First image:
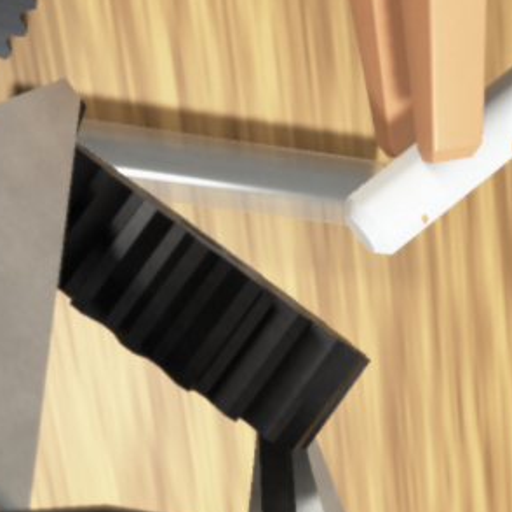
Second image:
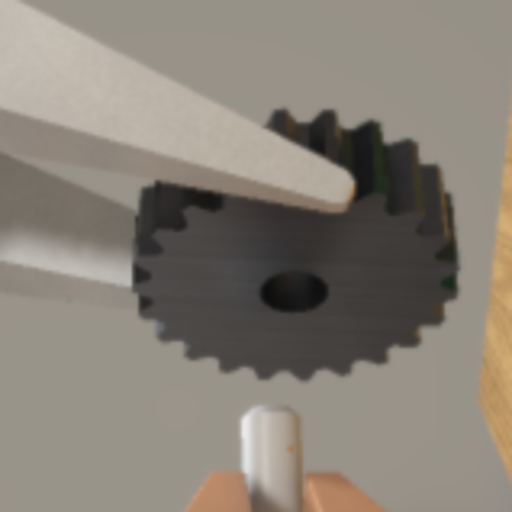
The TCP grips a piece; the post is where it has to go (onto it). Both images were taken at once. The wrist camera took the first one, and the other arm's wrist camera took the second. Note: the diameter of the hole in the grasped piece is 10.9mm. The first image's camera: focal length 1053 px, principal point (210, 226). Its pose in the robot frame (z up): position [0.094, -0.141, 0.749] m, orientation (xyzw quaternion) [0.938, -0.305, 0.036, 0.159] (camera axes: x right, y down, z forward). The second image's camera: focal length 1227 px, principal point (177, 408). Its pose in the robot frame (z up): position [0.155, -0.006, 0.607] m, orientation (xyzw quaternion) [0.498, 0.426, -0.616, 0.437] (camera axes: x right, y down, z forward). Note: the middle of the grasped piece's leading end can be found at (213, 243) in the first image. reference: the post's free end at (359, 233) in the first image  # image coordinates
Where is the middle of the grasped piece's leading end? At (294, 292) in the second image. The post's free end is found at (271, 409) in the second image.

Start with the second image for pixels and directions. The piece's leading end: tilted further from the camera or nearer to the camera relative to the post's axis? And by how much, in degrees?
17° nearer
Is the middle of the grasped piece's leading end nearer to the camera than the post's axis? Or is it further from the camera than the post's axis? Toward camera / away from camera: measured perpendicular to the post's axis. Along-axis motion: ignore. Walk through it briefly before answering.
The second image: leading end at (294, 292), post at (271, 409)
The first image: leading end at (213, 243), post at (359, 233)
Let g be the gap along the axis, d the offset away from the second image's camera, and s the offset to the right in the second image
s ≈ 4.0 mm
In the second image it looks 18.2 mm out along the axis: 0.97 g - 0.26 d = 18.2
In the first image it looks -11.0 mm across the axis (down is positive): 0.92 d - 0.39 s = -11.0
Solving: g = 16.0 mm, d = -10.3 mm
=> nearer
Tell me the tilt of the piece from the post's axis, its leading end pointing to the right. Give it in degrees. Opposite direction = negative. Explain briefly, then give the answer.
Leading end at (294, 292)
10 mm back along its center line: (293, 242)
If it were straight, that would be at (292, 233)
The difference has a component of 0.6 px to the right
At about 6.3 px/mm, that's 0.6 / 6.3 = 0.1 mm
Its rear end leans asin(0.1 / 10) = 1° that way, so its leading end points to the left
=> -1
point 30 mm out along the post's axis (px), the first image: (181, 375)
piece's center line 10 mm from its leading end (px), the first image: (168, 305)
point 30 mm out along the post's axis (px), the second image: (267, 236)
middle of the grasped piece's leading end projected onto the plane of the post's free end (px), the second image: (296, 391)
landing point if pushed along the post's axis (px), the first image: (307, 168)
